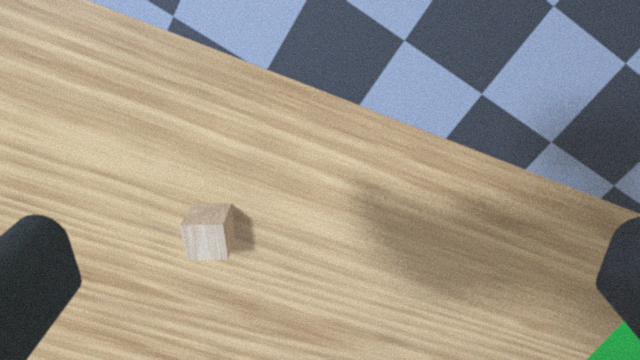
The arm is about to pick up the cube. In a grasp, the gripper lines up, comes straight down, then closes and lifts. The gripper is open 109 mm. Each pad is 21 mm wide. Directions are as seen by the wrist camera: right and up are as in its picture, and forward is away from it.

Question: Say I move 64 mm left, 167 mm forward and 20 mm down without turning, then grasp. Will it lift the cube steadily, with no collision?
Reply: Yes

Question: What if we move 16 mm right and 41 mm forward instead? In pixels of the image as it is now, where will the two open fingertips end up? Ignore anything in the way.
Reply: (207, 228) and (566, 229)

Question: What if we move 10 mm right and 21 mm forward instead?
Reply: (162, 238) and (584, 239)
